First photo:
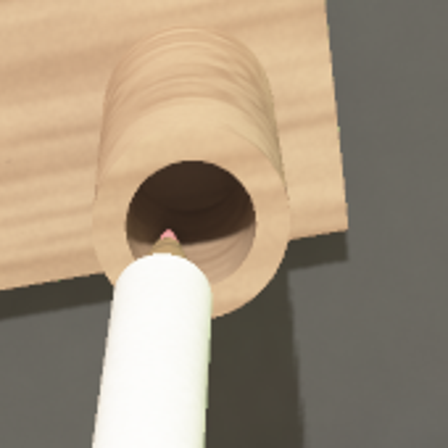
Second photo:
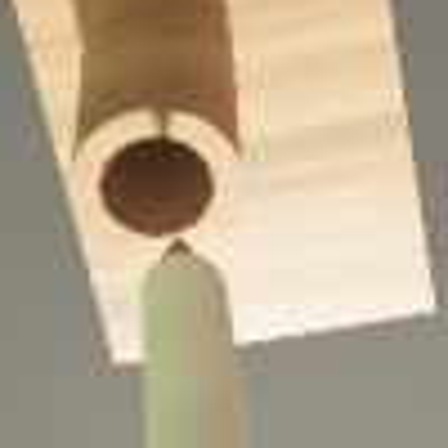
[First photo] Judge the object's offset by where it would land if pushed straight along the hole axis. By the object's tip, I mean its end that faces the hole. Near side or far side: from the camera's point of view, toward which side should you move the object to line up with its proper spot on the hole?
Far side
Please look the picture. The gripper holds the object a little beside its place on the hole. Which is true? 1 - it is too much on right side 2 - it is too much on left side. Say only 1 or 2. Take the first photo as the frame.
2
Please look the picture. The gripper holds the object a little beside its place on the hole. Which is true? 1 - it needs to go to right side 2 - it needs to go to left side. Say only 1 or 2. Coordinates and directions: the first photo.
1
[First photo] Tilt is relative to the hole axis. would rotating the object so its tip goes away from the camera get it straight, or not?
yes
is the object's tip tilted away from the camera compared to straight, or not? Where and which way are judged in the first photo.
no
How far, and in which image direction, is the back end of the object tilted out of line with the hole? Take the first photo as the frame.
3° to the left
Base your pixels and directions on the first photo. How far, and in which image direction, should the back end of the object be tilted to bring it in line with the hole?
3° to the right
